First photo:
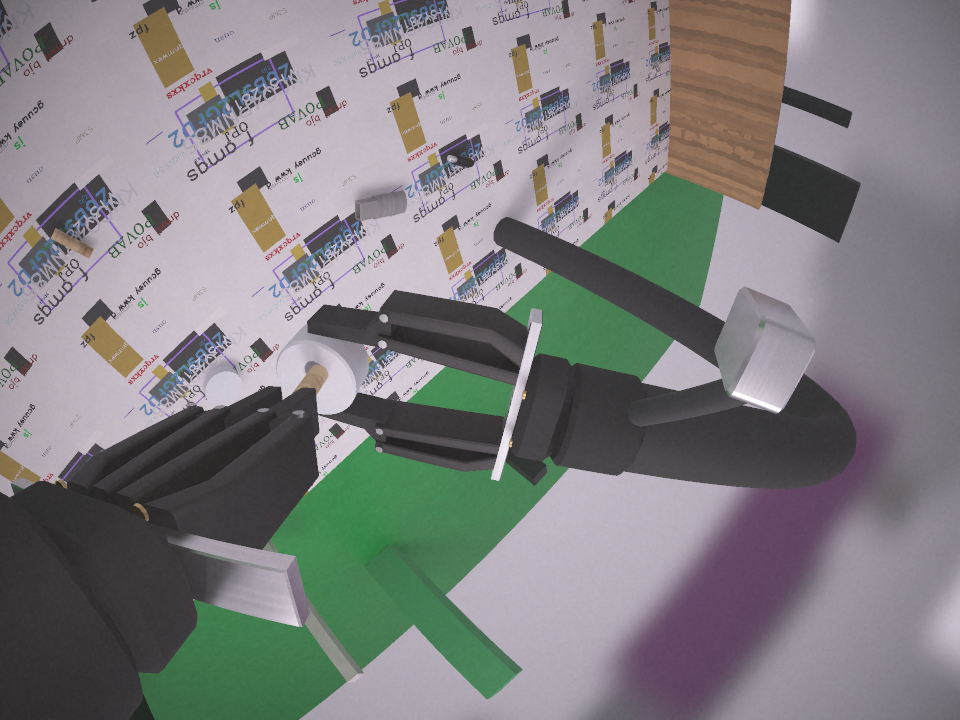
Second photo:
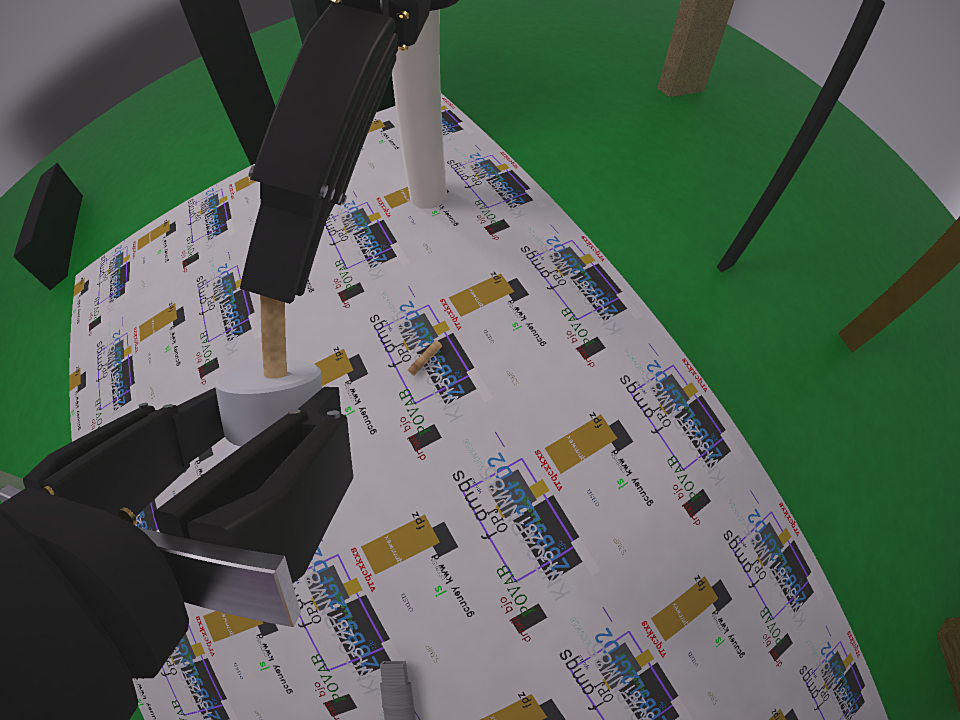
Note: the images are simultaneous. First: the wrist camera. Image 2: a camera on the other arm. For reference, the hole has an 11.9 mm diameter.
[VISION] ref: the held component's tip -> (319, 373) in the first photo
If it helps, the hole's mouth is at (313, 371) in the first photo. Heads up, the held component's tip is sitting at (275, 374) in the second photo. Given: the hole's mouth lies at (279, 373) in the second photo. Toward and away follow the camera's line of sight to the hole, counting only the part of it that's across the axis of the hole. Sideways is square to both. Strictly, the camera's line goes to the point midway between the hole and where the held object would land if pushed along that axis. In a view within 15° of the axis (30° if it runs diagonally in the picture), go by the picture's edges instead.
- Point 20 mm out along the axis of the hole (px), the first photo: (298, 392)
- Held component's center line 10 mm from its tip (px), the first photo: (312, 382)
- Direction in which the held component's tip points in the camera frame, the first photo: [0.04, -0.46, 0.89]
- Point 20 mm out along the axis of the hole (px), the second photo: (274, 329)
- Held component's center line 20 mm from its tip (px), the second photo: (273, 329)
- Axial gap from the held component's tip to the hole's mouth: 0.6 mm
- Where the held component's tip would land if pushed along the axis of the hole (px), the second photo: (275, 375)
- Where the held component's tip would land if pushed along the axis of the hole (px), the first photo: (319, 372)
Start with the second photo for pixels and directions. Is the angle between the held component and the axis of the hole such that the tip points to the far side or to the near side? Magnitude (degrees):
4° to the far side
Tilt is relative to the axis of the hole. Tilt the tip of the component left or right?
Right
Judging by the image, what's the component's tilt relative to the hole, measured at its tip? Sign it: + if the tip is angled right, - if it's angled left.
-3°
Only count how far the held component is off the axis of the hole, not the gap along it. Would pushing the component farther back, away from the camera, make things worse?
No
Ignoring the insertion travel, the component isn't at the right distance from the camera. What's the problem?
It's too close to the camera.
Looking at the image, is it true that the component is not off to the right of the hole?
Yes
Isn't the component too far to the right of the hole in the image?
No
